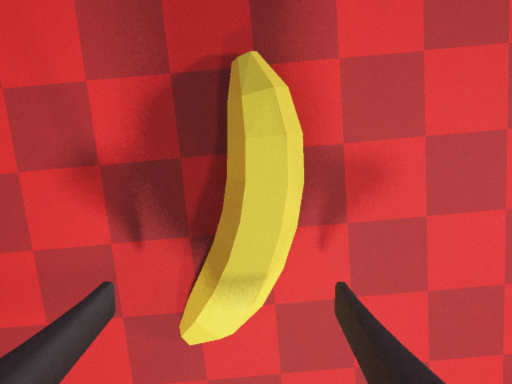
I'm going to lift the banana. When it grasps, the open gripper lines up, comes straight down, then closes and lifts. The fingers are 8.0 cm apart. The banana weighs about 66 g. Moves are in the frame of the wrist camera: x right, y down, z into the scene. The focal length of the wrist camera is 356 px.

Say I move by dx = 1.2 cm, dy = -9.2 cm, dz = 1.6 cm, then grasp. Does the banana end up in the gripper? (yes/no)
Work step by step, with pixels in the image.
Open fingertips: [159, 59] and [354, 60]
Their height above the table: 1.1 cm
Way in: clear.
The fingers overlap it by 0.6 cm from their tips.
They meet a corner or a slope.
That's too steep for friction to hold.
Answer: no
